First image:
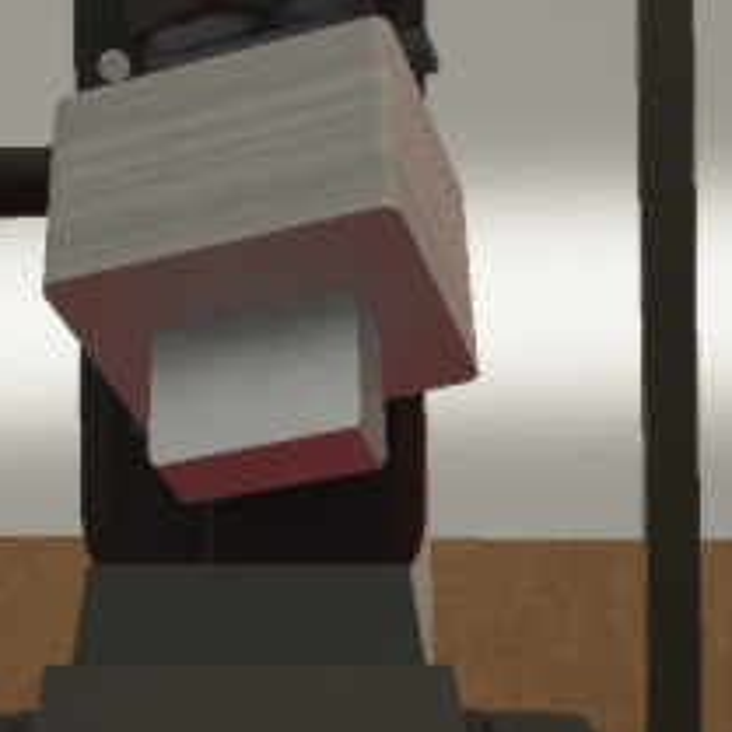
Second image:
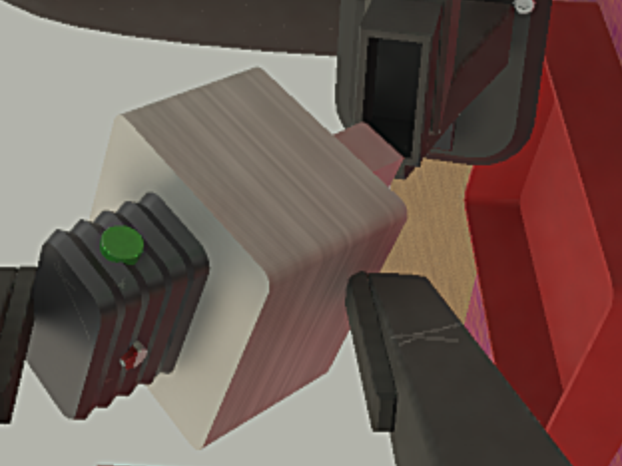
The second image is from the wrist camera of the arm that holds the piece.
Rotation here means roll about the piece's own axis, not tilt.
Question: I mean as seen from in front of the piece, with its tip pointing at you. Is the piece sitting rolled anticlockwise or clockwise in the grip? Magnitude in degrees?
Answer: anticlockwise, 20°
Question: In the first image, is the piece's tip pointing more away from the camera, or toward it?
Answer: toward
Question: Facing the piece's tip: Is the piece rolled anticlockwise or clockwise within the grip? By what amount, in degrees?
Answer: anticlockwise, 20°
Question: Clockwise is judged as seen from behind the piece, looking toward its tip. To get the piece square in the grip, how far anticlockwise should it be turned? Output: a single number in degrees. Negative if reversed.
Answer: 20
